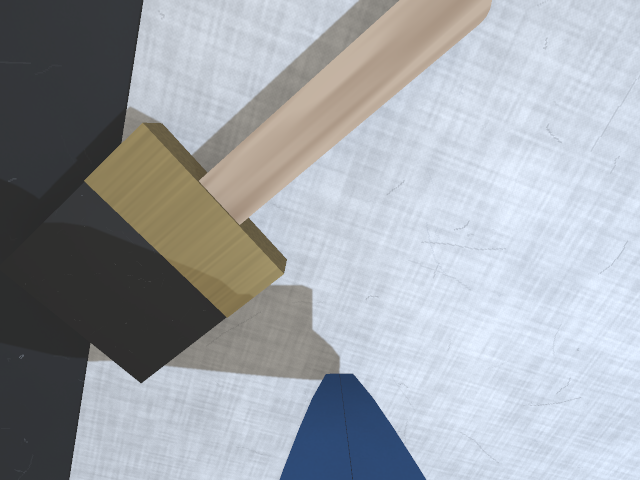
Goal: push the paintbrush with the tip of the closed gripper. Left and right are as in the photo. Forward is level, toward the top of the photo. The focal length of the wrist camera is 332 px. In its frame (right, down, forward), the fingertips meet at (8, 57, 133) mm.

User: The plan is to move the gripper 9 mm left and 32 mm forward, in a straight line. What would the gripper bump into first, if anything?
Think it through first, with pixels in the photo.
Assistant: Path of the gripper's tip: (338, 382) to (315, 311)
Height above the table: 6 mm to 6 mm
Nothing is in the way.
Answer: Nothing
